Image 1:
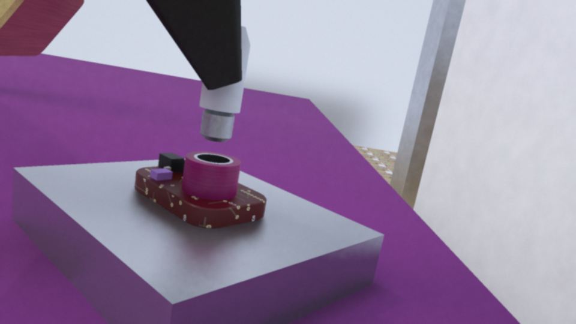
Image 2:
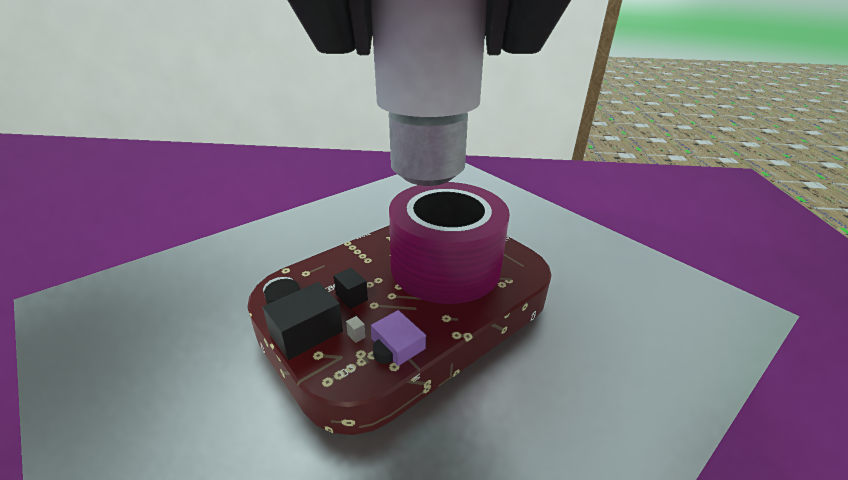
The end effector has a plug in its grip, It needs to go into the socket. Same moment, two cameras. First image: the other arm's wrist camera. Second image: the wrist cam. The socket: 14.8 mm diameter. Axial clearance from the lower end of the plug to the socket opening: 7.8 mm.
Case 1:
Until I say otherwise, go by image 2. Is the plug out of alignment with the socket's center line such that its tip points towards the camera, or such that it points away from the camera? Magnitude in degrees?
1 degree towards
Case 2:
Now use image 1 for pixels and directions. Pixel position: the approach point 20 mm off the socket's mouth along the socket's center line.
(219, 114)
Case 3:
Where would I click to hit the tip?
(215, 139)
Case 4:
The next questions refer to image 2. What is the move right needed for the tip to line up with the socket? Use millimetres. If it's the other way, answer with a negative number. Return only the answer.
4
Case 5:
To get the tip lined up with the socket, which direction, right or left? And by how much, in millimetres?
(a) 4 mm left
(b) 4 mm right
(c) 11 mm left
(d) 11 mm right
b
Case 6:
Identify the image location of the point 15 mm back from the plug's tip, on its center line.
(428, 95)
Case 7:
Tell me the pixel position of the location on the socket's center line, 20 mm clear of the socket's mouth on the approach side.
(455, 111)
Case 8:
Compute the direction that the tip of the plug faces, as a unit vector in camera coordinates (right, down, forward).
[0.00, 0.83, 0.55]
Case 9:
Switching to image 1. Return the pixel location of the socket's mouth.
(213, 158)
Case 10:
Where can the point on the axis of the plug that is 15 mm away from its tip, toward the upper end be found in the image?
(220, 106)
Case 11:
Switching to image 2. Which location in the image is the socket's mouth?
(449, 208)
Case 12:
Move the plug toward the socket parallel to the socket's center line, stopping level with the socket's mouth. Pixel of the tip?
(427, 209)
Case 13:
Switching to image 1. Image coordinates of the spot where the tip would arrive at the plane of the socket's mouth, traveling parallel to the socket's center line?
(212, 156)
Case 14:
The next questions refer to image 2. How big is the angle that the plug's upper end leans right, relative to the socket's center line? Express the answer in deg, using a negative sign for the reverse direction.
-1
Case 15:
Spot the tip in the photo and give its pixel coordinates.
(428, 174)
